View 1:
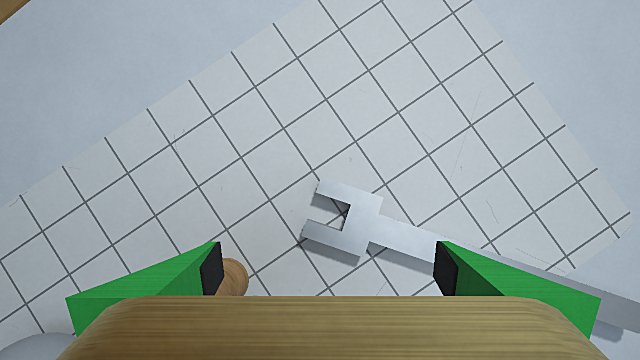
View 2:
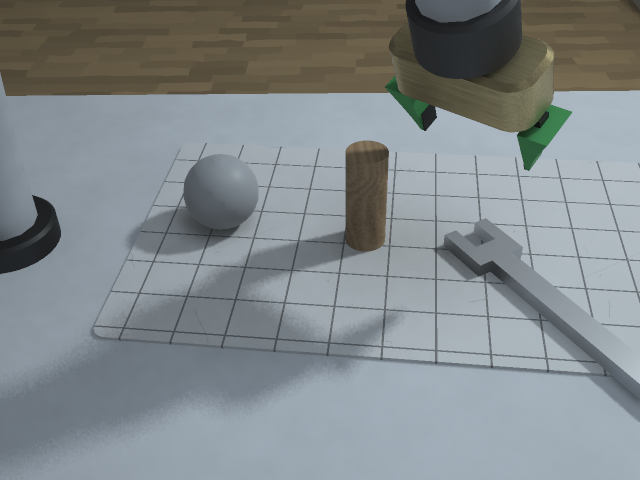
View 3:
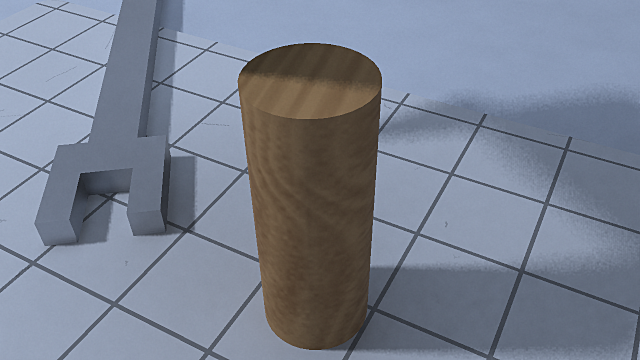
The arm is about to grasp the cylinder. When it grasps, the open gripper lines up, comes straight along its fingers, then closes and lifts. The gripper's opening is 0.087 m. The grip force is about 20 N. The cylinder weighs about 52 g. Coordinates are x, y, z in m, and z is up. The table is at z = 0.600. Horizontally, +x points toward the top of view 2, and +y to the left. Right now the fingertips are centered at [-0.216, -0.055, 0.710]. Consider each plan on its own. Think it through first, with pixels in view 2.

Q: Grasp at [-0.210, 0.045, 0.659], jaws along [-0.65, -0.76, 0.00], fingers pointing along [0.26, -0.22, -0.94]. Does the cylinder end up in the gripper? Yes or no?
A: Open fingertips: [309, 176] and [391, 215]
Their height above the table: 0.059 m
Way in: clear.
The fingers overlap it by 0.009 m from their tips.
They meet a corner or a slope.
That's too steep for friction to hold.
Answer: No

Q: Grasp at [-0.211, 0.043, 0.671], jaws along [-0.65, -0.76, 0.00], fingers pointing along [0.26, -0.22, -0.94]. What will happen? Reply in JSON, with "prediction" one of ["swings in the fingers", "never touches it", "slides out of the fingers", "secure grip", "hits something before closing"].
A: Open fingertips: [310, 165] and [394, 203]
Their height above the table: 0.071 m
Way in: clear.
The fingers overlap it by 0.012 m from their tips.
They meet a corner or a slope.
That's too steep for friction to hold.
Answer: {"prediction": "slides out of the fingers"}

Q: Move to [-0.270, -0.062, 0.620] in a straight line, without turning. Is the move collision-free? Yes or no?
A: Path of the gripper's tip: [478, 142] to [486, 277]
Height above the table: 0.110 m to 0.020 m
Nothing is in the way.
Answer: Yes

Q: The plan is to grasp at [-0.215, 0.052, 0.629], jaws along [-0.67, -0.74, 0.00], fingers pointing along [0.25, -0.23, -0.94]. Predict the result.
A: Open fingertips: [301, 207] and [379, 249]
Their height above the table: 0.029 m
Way in: clear.
Between the pads: nothing. They close 0.006 m to the side of it.
Answer: The fingers miss it, and close on air.

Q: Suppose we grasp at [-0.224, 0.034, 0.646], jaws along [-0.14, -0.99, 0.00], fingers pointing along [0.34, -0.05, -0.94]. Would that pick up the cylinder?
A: Open fingertips: [310, 214] and [416, 221]
Their height above the table: 0.046 m
Way in: clear.
Between the pads: nothing. They close 0.005 m to the side of it.
Answer: No
